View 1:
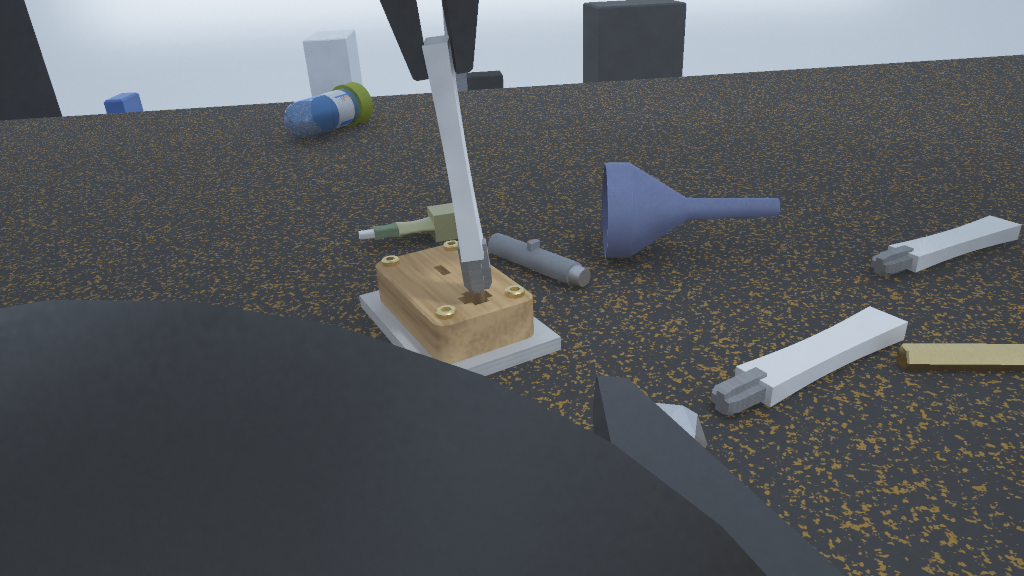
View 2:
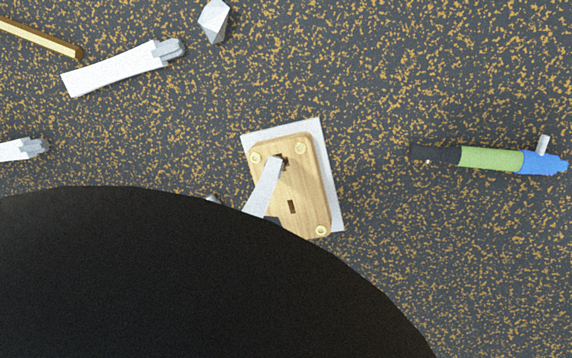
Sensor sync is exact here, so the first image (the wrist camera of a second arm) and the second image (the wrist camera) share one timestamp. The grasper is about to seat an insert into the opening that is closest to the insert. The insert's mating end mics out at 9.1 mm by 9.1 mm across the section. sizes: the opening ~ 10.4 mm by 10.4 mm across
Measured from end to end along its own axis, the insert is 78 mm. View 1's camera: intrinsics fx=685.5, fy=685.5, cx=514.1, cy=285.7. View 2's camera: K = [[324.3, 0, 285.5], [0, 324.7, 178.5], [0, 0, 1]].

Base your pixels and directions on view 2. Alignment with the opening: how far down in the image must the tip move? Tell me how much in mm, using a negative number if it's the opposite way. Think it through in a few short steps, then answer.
Tip at x=275, y=163, opening at x=279, y=163
Gap along the axis ≈ 3.6 mm
Pushed straight in, it lands at x=276, y=161
Its miss has a component of 1.7 px up in the image
Scale that way ≈ 1.77 px/mm
Offset = 1.7 / 1.77 = 1.0 mm
Answer: 1.0

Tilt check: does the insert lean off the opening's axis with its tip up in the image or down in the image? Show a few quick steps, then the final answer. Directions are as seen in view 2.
Tip at x=275, y=163
50 mm back along its center line: x=261, y=199
If it were straight, that would be at x=249, y=202
The difference has a component of 3.6 px up in the image
At about 2.37 px/mm, that's 3.6 / 2.37 = 1.5 mm
Its tail end leans asin(1.5 / 50) = 2° that way, so its tip points down in the image
Answer: down

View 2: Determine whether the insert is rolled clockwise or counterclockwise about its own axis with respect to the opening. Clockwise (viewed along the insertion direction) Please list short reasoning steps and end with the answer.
Across its tip, its midline runs from x=269, y=161 to x=281, y=164
Matched to the opening, that would run from x=269, y=164 to x=281, y=161
So it's rolled about 28° clockwise
Answer: clockwise

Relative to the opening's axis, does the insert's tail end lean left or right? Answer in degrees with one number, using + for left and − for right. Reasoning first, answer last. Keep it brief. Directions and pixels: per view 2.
Tip at x=275, y=163
50 mm back along its center line: x=261, y=199
If it were straight, that would be at x=249, y=202
The difference has a component of 11.8 px right
At about 2.52 px/mm, that's 11.8 / 2.52 = 4.7 mm
Its tail end leans asin(4.7 / 50) = 5° that way, so its tip points left
Answer: -5

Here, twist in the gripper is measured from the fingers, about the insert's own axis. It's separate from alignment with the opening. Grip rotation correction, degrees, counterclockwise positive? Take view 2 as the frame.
+10°

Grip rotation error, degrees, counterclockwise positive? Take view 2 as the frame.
-10°
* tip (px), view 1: x=479, y=287
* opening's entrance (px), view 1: x=475, y=297
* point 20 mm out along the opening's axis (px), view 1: x=471, y=241
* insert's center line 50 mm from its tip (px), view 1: x=453, y=140
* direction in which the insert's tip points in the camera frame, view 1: [0.13, 0.87, 0.48]
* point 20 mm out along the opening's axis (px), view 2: x=271, y=175
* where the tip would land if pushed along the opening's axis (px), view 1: x=480, y=297
